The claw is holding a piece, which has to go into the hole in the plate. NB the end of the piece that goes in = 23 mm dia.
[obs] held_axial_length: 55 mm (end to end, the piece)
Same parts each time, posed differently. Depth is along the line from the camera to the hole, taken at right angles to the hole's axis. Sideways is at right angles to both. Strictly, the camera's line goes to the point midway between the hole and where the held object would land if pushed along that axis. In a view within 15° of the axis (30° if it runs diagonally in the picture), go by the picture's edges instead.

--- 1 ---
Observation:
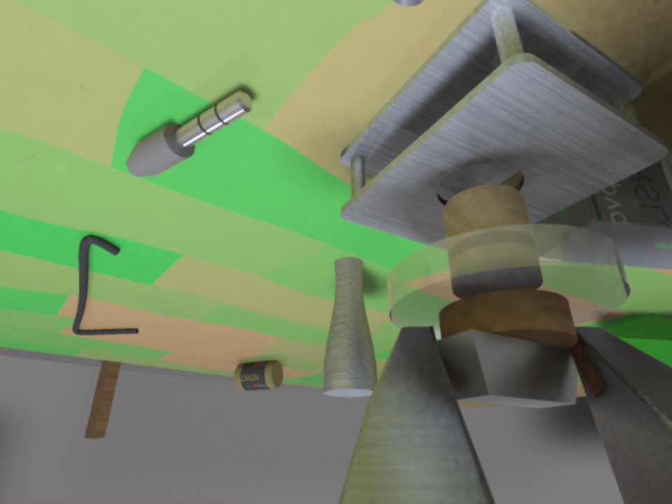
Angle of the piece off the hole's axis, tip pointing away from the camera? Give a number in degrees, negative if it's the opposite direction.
0
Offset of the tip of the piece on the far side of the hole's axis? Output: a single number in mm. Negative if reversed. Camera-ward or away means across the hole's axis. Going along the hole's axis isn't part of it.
0.0
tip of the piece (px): (482, 205)
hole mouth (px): (479, 188)
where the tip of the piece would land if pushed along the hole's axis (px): (479, 188)
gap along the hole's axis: 6.0 mm

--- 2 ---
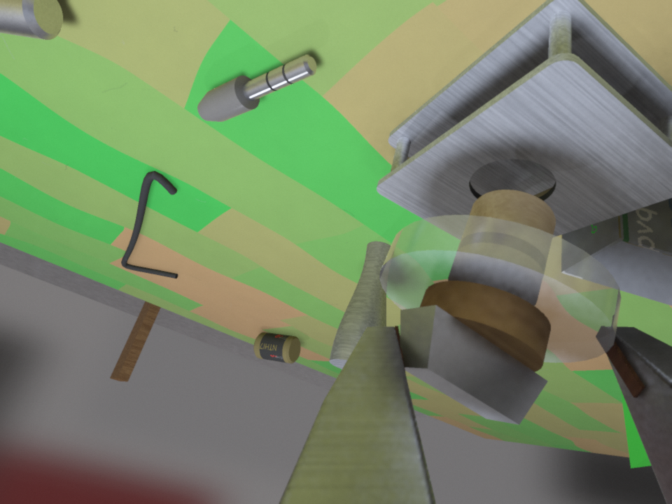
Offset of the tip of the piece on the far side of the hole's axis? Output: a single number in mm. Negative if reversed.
-3.9
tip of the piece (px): (513, 214)
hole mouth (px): (510, 185)
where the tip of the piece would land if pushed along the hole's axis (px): (515, 177)
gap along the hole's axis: 13.3 mm

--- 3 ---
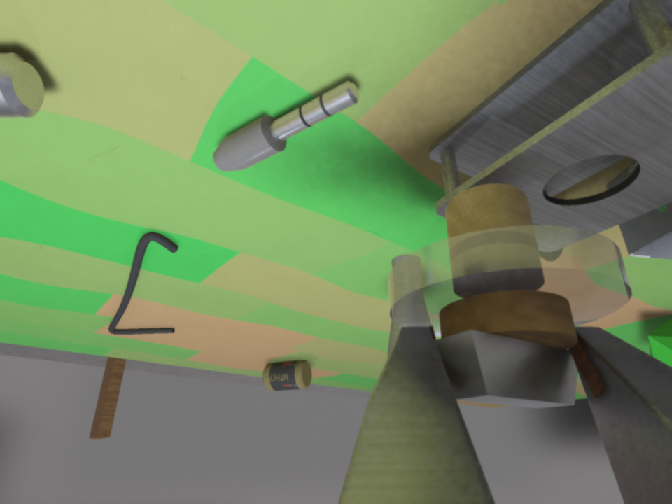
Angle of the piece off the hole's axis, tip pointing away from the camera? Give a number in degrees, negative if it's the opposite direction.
0
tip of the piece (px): (485, 204)
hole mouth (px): (589, 182)
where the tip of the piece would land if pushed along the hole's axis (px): (482, 189)
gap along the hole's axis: 5.5 mm

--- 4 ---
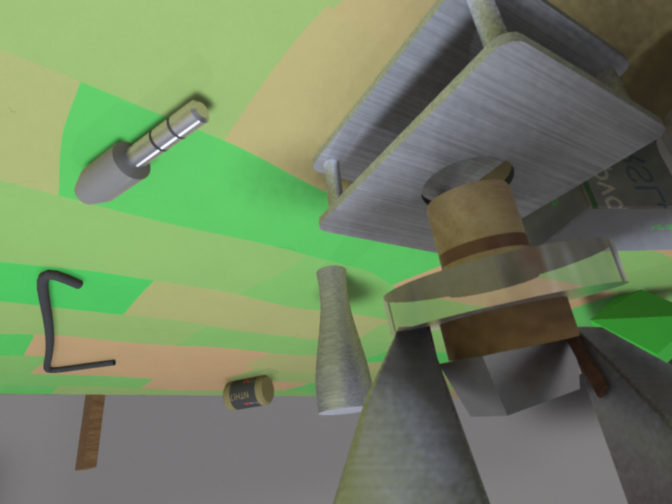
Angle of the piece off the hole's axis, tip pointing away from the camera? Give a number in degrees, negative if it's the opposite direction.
-12
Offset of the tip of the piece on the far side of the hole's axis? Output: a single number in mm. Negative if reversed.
2.1
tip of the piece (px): (466, 197)
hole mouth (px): (466, 185)
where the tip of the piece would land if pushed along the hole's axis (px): (464, 190)
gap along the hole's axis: 2.4 mm

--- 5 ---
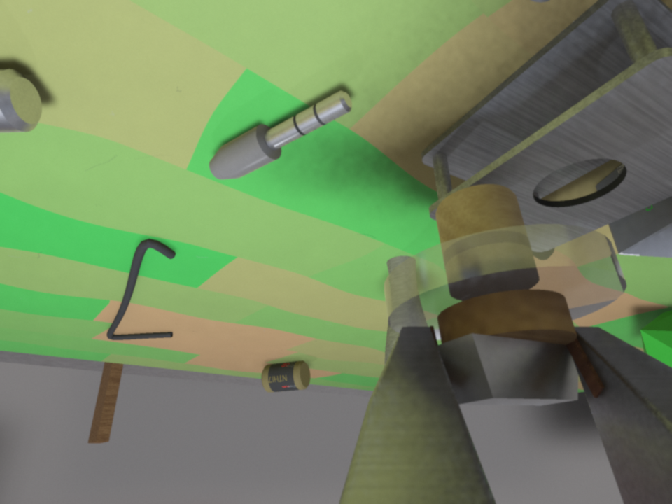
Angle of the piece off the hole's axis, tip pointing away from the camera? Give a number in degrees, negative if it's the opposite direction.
-1
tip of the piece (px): (474, 205)
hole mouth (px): (578, 185)
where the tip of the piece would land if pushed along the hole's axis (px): (471, 188)
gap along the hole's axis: 6.1 mm

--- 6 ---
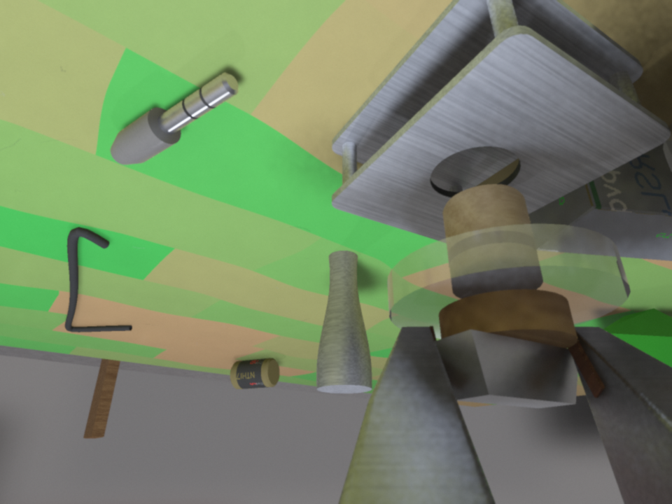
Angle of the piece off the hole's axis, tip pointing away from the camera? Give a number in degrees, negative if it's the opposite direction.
0
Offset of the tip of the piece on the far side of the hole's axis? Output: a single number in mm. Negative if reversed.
6.3
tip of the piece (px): (482, 205)
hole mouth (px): (474, 174)
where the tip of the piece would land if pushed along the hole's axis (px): (478, 186)
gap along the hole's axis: 7.0 mm

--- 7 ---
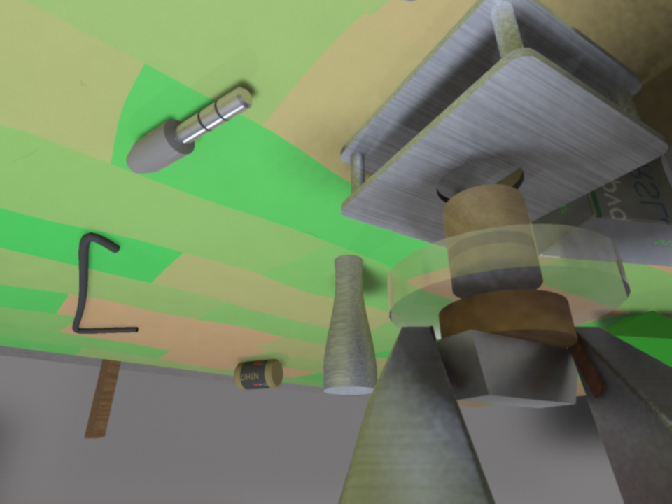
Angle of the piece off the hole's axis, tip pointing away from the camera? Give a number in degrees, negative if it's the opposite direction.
0
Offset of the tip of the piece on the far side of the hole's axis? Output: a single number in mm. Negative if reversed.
0.4
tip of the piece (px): (482, 205)
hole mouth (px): (479, 185)
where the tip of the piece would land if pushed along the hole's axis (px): (478, 185)
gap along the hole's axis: 7.0 mm
